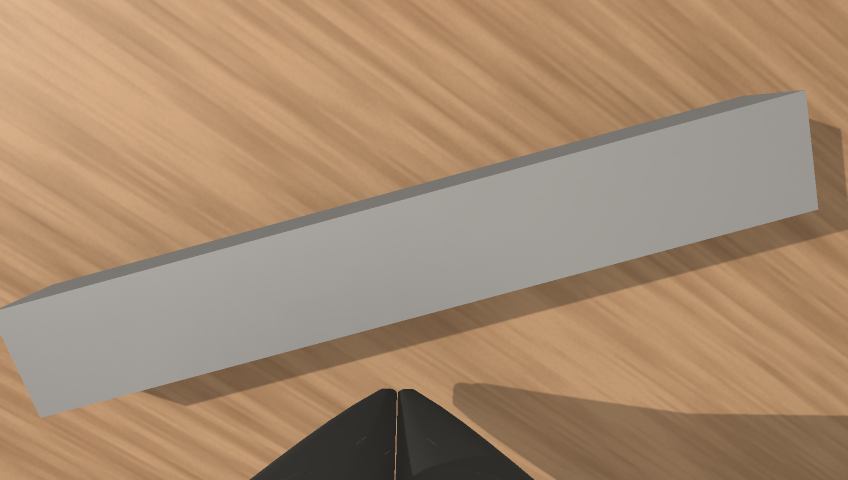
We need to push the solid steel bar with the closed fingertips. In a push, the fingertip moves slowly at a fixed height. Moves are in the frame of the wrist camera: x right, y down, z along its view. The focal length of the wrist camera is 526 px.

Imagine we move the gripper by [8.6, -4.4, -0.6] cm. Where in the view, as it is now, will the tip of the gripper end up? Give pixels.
[807, 199]

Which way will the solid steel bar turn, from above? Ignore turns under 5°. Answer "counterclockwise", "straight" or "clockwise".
straight

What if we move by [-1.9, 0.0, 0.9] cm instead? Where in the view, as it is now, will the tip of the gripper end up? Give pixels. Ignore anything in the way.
[319, 389]

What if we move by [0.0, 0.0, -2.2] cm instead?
[390, 438]

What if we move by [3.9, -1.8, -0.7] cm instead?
[581, 325]

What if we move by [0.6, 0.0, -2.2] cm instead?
[424, 437]
